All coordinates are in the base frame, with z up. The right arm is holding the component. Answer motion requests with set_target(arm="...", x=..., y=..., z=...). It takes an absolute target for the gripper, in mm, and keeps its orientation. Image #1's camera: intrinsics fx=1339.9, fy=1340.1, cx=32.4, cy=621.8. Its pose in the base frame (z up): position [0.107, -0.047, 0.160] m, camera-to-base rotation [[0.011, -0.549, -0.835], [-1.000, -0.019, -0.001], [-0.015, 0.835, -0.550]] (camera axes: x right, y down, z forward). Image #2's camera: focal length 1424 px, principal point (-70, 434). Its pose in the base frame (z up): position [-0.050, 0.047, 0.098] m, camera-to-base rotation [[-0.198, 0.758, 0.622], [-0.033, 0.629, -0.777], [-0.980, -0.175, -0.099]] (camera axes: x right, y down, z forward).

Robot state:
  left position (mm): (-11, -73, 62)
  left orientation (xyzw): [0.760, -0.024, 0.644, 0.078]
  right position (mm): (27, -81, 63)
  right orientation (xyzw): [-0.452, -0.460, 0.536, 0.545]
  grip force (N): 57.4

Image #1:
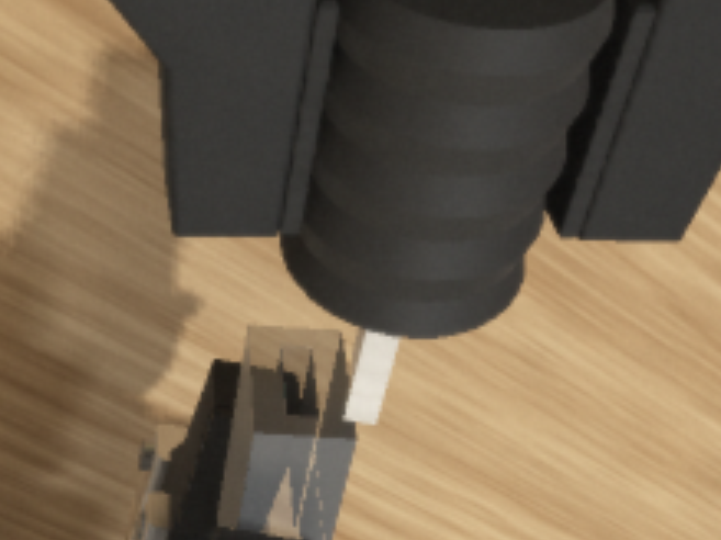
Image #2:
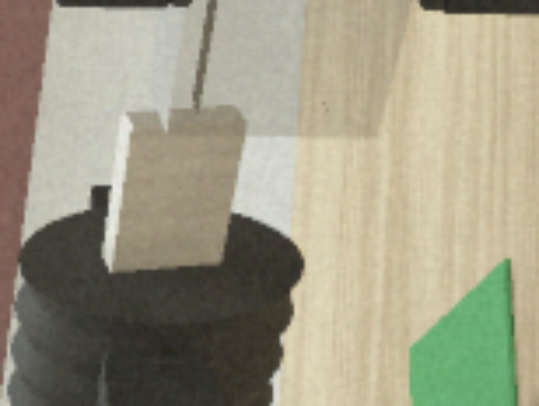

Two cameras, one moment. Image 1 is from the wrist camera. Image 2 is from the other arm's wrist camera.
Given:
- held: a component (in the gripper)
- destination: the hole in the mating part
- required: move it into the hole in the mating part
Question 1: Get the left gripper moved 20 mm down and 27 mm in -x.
set_target(arm="left", x=-38, y=-73, z=42)
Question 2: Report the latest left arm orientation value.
[0.760, -0.024, 0.644, 0.078]
